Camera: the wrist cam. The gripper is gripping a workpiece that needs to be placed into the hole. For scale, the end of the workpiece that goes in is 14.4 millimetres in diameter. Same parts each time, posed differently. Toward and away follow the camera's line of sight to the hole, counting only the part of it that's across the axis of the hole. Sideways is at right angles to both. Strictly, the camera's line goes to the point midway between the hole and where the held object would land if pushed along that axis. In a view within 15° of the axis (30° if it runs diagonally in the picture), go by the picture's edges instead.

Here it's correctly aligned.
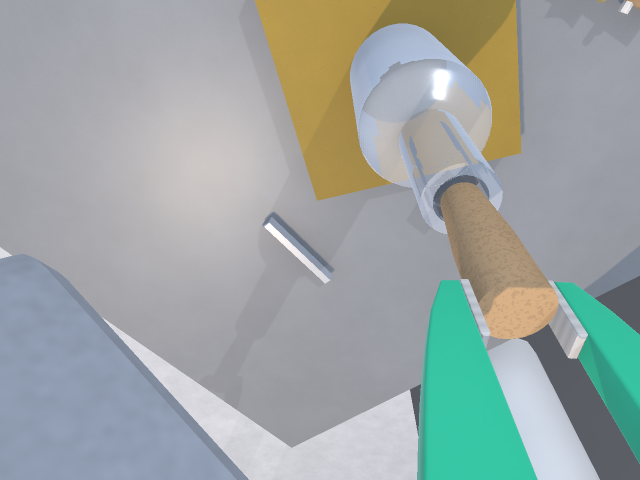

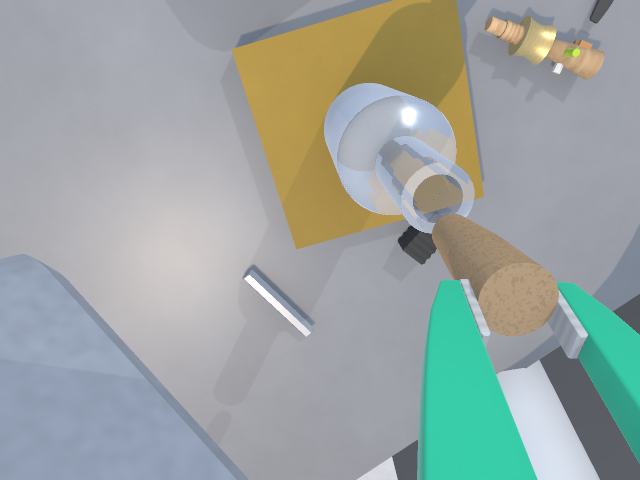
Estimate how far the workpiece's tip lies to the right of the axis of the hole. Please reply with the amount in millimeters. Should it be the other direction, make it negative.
1.2
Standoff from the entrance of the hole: 11.0 mm

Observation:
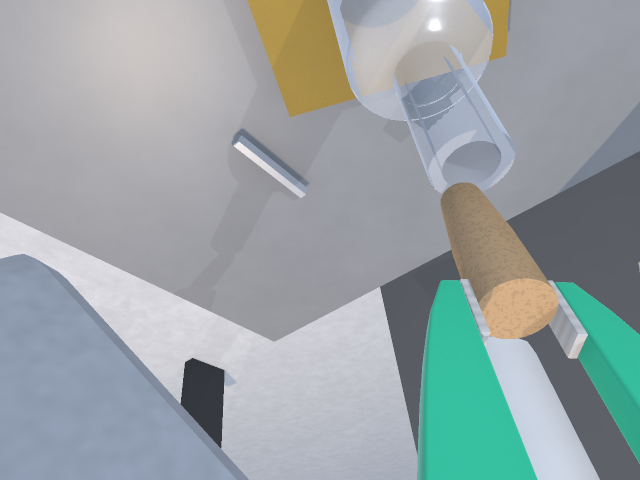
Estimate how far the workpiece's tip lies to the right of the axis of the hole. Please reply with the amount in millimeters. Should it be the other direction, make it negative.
-6.0
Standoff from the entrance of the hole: 1.7 mm

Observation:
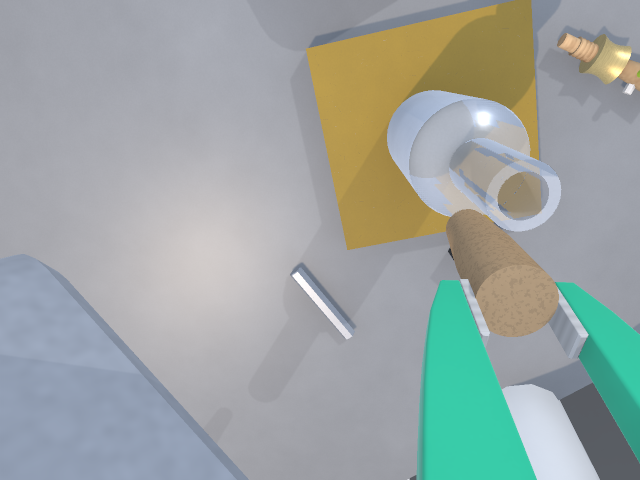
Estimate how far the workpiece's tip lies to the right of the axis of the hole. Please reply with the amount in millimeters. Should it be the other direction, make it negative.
-19.3
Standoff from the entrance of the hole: 11.7 mm

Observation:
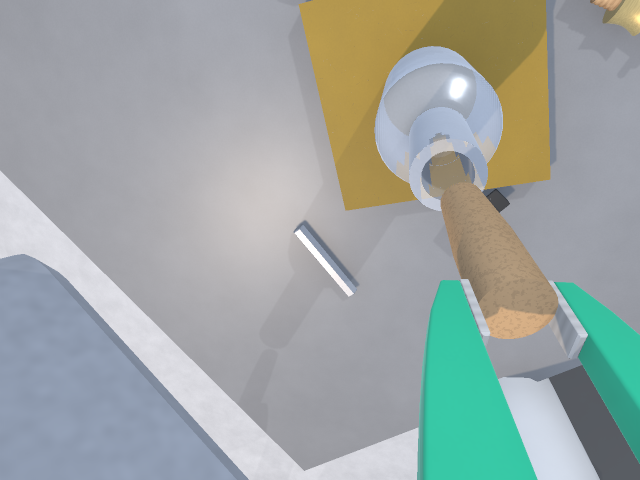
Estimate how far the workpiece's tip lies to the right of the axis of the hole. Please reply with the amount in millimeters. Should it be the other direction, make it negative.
1.8
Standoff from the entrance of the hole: 10.8 mm

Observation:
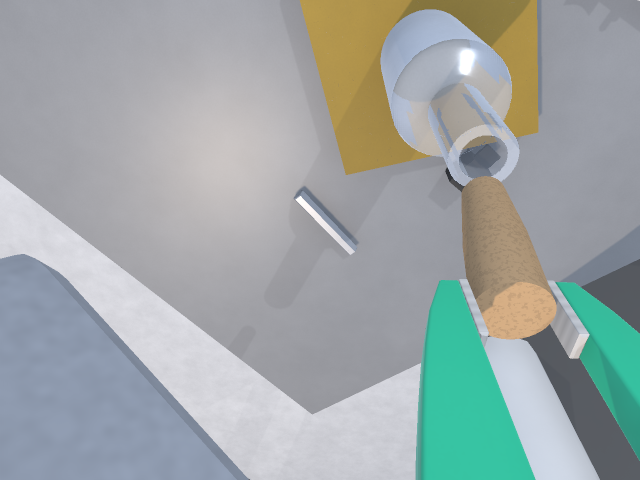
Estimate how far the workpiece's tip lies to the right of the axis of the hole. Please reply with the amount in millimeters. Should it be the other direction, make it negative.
-4.8
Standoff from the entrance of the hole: 27.5 mm

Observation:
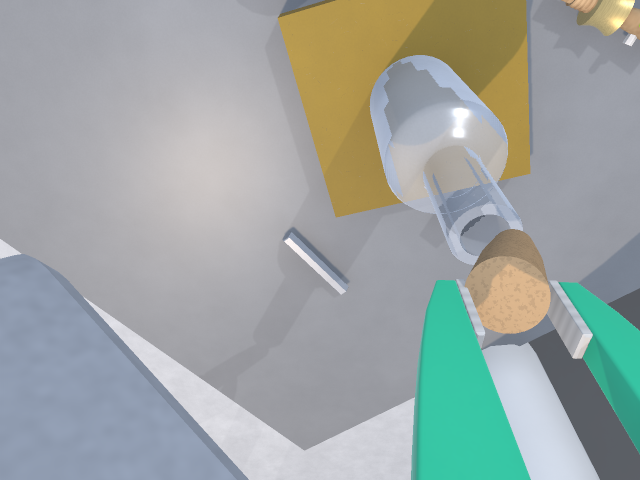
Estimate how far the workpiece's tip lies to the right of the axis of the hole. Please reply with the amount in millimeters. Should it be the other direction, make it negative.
4.7
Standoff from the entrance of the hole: 12.1 mm

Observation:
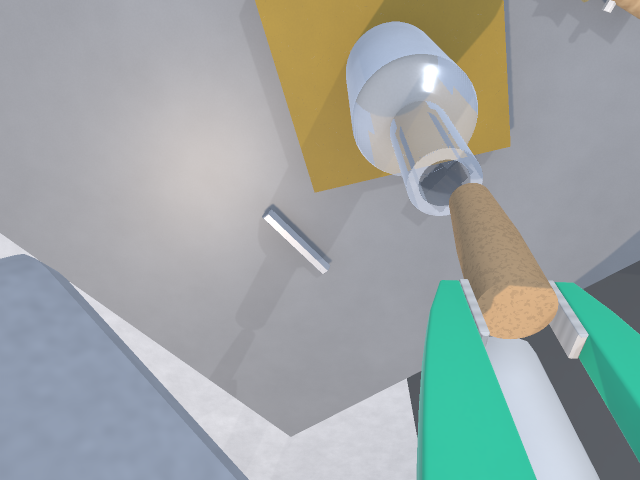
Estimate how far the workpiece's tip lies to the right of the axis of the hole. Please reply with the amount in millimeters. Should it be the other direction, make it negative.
3.9
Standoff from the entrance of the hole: 12.2 mm
